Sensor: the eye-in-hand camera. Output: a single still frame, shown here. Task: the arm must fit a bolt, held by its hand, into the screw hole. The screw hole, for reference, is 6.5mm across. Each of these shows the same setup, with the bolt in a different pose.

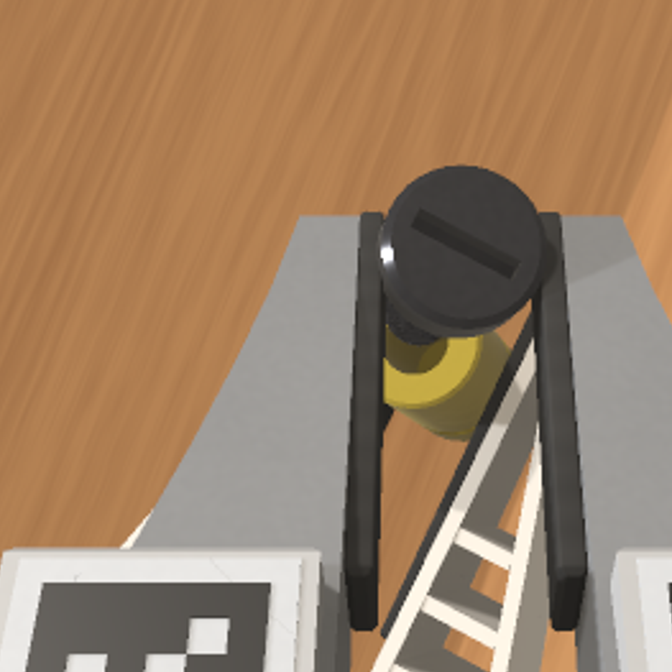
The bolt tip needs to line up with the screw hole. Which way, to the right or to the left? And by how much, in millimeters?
3.2 mm left
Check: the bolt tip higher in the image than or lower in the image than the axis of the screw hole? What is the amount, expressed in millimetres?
0.3 mm lower
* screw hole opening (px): (415, 340)

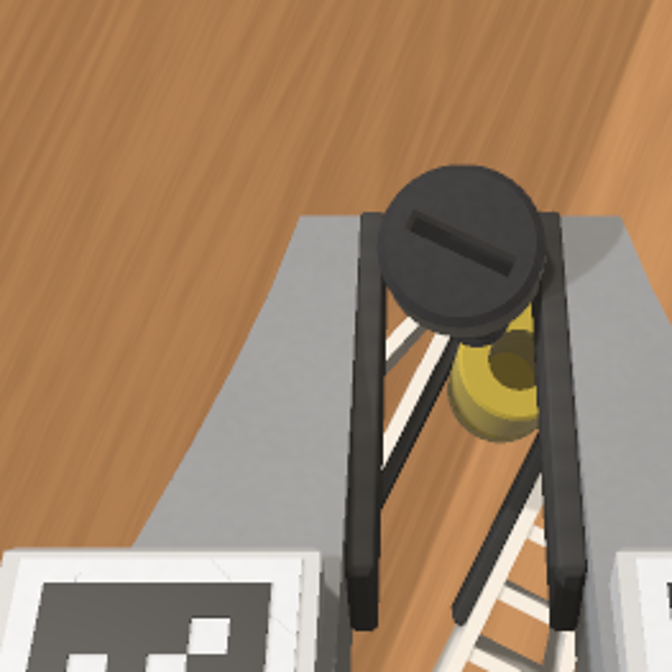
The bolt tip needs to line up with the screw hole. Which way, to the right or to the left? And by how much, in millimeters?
6.4 mm right
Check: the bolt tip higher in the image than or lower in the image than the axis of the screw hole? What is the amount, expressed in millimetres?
0.6 mm lower
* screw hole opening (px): (519, 359)

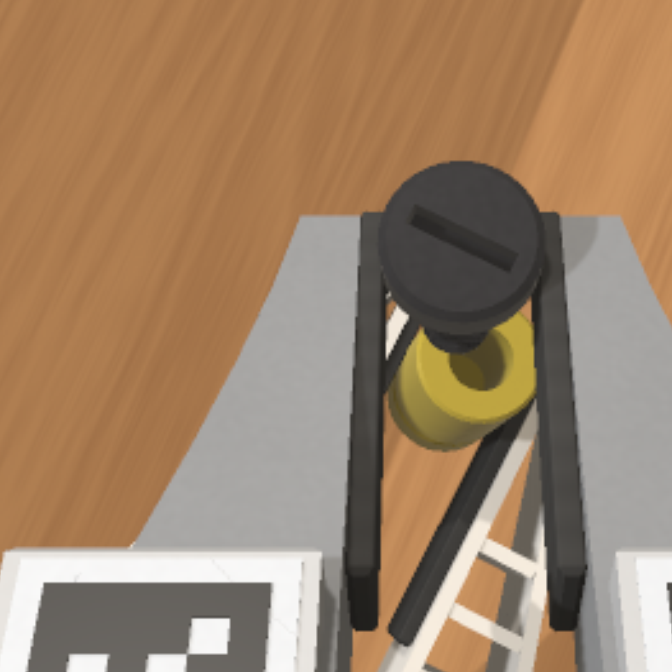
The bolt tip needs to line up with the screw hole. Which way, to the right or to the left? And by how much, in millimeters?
5.4 mm right
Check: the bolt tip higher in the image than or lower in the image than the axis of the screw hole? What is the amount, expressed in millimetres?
0.2 mm lower
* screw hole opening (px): (481, 357)

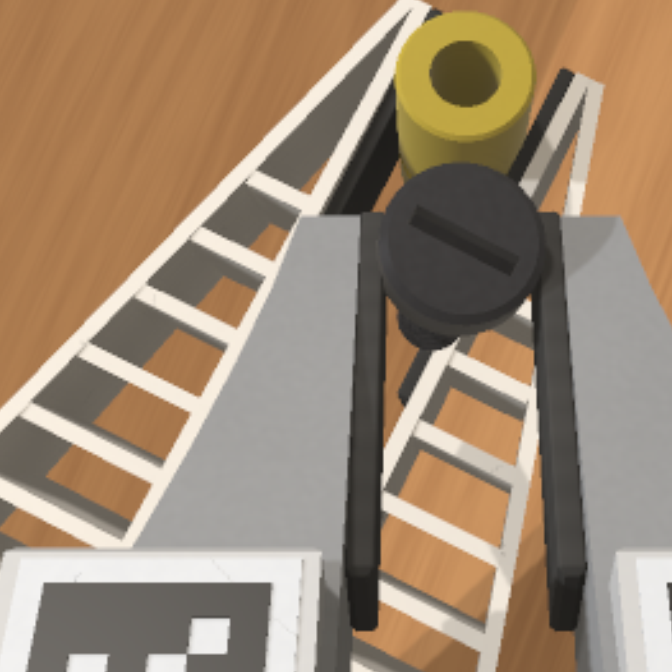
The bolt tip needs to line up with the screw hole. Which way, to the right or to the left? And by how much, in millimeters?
2.2 mm right
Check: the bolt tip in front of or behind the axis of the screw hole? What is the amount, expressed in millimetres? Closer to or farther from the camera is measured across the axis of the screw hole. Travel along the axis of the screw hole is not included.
22.8 mm in front
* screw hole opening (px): (465, 73)

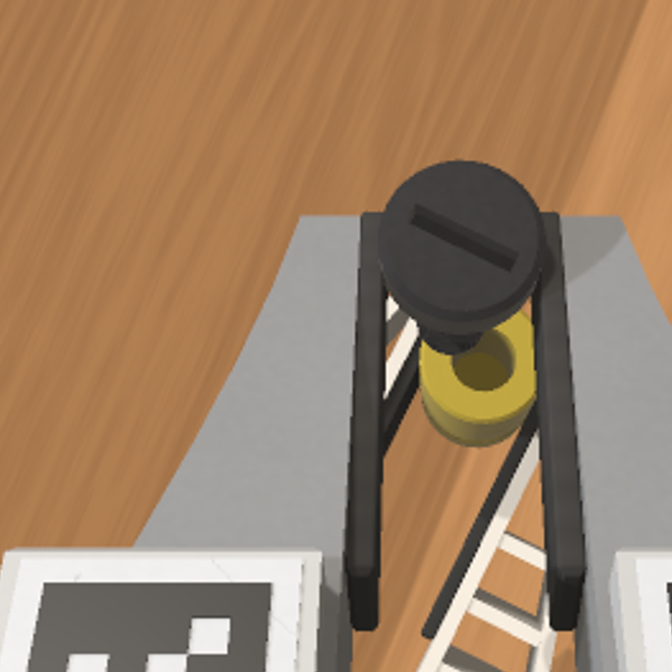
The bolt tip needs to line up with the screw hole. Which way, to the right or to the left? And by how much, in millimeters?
3.5 mm right
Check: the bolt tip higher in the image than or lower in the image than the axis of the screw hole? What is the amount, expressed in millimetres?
0.3 mm lower
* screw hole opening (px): (483, 359)

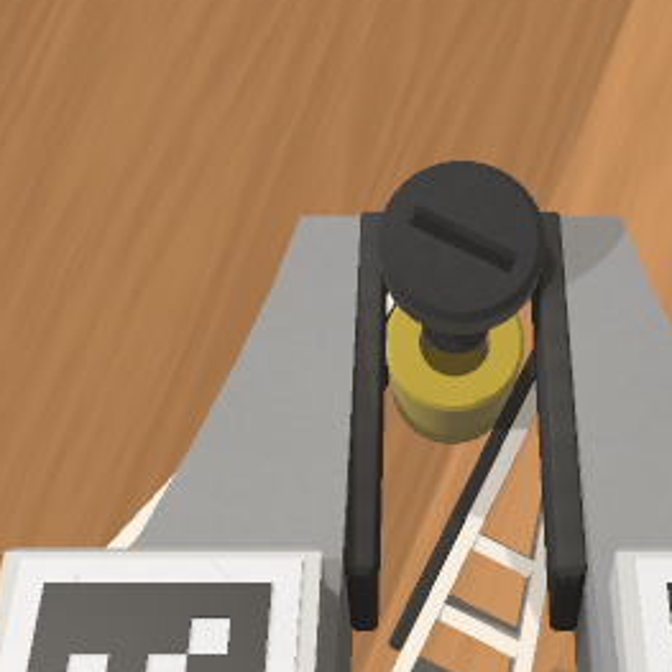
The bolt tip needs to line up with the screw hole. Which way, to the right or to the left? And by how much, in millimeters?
0.0 mm
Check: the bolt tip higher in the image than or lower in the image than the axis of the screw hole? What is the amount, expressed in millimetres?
0.0 mm
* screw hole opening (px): (454, 341)

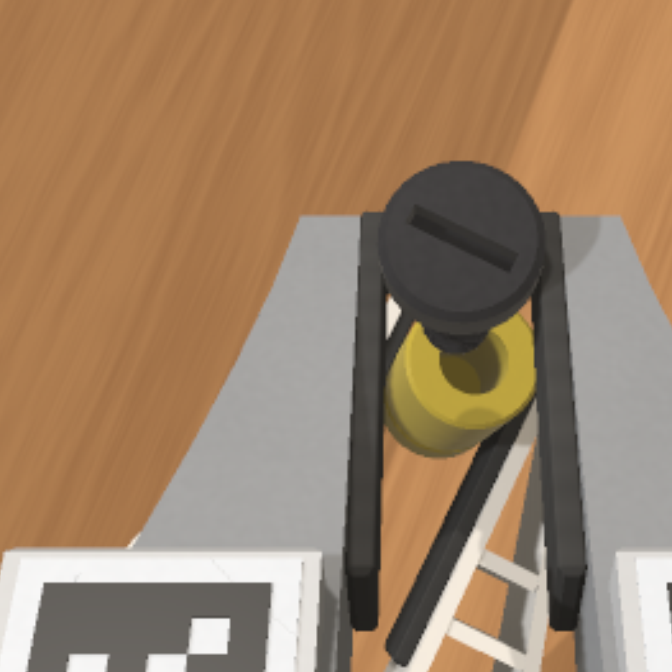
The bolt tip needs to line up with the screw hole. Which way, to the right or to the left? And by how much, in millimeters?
3.2 mm right
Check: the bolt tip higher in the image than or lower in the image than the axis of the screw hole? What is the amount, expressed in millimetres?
1.4 mm higher
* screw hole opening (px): (474, 359)

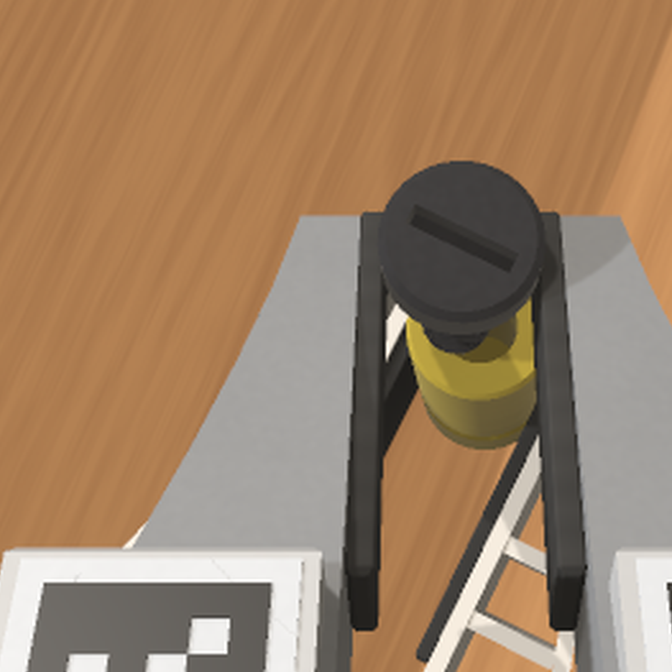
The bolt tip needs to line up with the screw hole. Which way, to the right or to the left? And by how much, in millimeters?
1.9 mm right
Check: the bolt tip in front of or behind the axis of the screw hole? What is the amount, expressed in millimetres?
0.4 mm behind
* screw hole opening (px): (479, 326)
